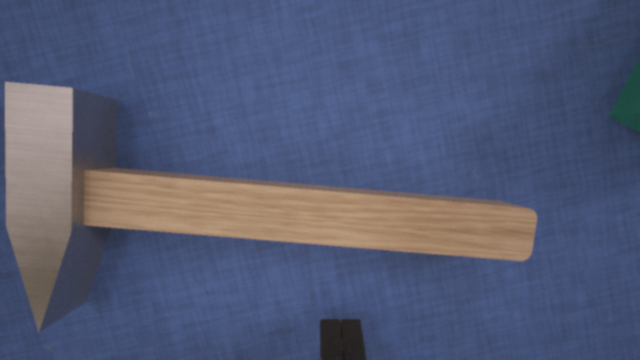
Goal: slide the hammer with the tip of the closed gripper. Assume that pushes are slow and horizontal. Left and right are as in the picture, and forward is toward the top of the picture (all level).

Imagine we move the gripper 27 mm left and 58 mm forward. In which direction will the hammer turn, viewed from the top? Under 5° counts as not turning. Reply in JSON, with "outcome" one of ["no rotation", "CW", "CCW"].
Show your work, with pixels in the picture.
The push goes from [339, 331] to [275, 200].
In the picture, it goes mostly up.
The center of mass is at [94, 188].
The push's line passes right of the center of mass.
Pushing up, right of the center of mass, turns it counterclockwise.
Answer: {"outcome": "CCW"}
